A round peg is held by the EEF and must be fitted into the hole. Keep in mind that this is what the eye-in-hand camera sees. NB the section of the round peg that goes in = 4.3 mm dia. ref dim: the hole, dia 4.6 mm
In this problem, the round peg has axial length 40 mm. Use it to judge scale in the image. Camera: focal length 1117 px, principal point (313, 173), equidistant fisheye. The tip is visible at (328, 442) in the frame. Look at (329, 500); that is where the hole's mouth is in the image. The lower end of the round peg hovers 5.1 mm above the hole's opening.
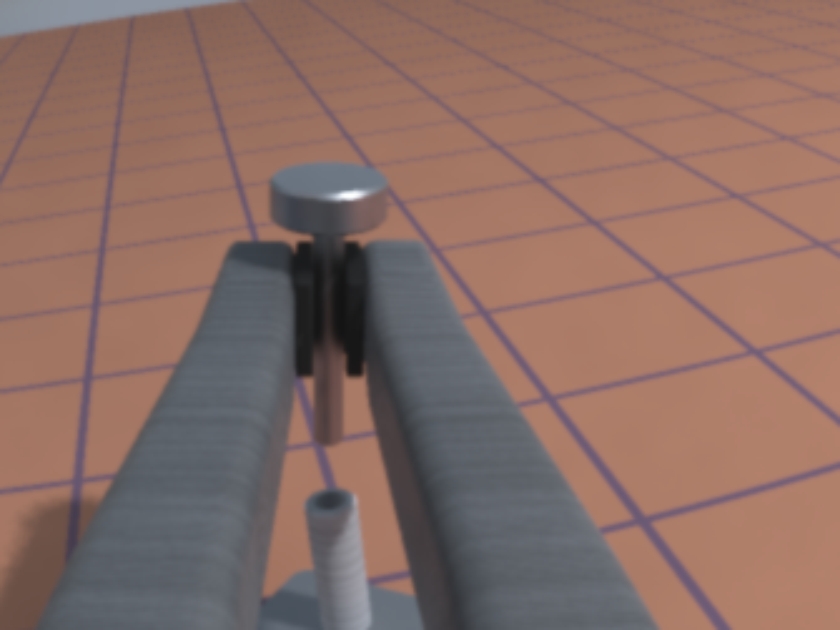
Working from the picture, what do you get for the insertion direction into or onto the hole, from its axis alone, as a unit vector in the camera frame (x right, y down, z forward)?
[0.12, 0.96, 0.27]

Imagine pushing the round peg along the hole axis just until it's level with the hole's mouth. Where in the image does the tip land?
(332, 471)

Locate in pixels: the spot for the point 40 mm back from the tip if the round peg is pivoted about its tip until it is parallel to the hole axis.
(293, 180)

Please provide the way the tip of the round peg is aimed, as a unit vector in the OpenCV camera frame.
[0.00, 0.96, 0.28]

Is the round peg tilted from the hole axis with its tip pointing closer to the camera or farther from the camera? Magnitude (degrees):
Farther, 1°

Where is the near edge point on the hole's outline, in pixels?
(331, 509)

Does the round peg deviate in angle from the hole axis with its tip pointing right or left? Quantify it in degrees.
Left, 7°

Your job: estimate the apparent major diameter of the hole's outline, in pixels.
32 px

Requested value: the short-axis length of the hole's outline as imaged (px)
17 px

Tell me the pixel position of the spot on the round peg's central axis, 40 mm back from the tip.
(328, 179)

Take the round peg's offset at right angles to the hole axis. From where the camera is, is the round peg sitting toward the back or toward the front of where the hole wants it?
back

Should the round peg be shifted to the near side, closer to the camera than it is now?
Yes
